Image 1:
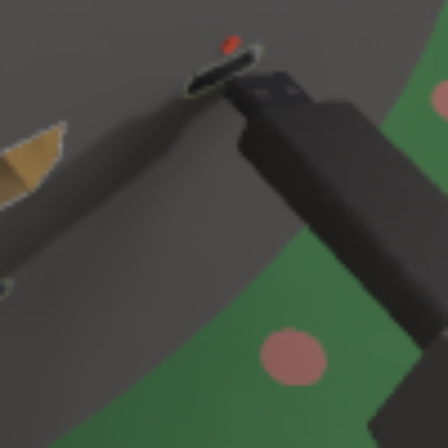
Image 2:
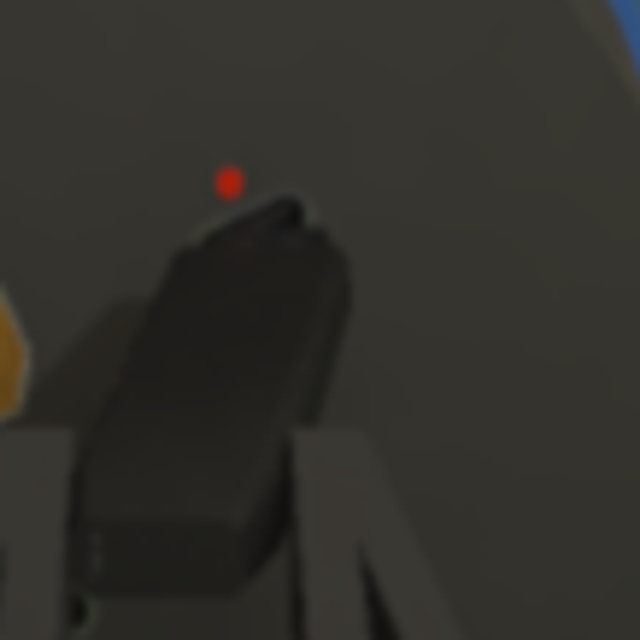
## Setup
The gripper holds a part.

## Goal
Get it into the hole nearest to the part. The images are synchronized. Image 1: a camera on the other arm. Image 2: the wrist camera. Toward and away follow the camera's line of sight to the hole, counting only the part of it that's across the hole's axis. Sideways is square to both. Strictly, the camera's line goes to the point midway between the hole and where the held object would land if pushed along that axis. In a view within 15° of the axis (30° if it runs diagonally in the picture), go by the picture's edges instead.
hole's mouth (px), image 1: (222,70)
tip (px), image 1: (253,82)
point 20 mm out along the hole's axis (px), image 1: (352,215)
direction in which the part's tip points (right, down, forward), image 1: [-0.42, -0.56, 0.71]
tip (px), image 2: (276,242)
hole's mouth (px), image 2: (253,231)
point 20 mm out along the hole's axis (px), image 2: (260,391)
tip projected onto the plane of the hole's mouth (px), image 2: (275,223)
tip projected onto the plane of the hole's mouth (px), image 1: (237,64)

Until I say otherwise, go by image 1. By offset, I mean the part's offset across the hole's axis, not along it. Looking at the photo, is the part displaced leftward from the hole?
No

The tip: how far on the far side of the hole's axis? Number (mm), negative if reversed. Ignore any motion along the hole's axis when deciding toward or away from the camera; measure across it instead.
1.1

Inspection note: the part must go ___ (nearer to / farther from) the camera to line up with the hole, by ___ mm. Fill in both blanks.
Nearer to, 1.1 mm

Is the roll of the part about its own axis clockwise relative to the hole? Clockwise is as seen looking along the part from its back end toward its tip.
yes

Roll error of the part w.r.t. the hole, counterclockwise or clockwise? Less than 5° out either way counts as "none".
clockwise

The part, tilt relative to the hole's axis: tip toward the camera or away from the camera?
away

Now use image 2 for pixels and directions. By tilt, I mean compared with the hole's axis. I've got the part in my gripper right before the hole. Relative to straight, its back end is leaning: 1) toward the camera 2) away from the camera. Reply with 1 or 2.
1

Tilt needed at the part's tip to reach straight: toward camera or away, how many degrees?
Toward, 9.1°
